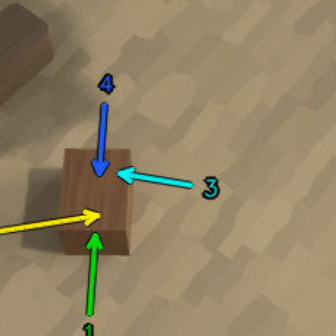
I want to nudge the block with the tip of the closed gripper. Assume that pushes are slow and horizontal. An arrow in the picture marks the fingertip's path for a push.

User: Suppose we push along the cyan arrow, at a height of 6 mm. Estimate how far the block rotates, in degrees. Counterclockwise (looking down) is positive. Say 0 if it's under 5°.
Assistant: 30
